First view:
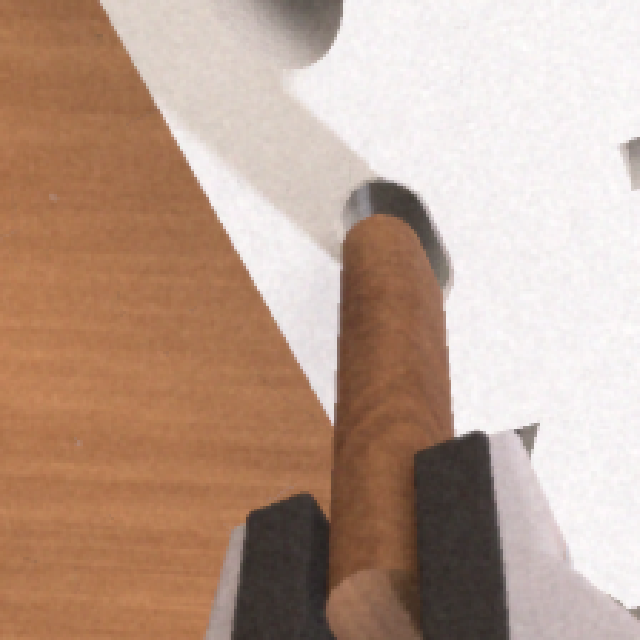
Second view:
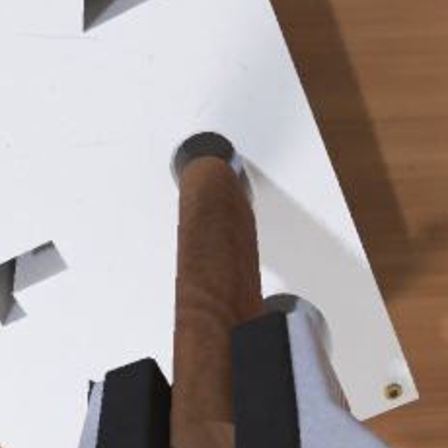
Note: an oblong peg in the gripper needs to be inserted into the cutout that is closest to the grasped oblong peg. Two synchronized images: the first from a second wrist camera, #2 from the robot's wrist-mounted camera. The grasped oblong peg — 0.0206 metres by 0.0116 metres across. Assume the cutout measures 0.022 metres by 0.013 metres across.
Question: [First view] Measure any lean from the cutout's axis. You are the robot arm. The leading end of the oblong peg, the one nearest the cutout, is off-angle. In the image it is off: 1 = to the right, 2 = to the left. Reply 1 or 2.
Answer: 2
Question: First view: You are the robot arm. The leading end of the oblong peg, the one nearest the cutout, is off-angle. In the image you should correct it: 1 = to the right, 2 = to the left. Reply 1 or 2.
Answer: 1
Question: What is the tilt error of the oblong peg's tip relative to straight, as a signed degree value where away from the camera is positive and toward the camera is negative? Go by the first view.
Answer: +3°
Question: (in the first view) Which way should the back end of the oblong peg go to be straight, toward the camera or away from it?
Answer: Away from the camera, by 3°.
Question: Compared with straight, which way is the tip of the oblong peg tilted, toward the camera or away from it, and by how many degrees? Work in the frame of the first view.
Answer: Away from the camera, 3°
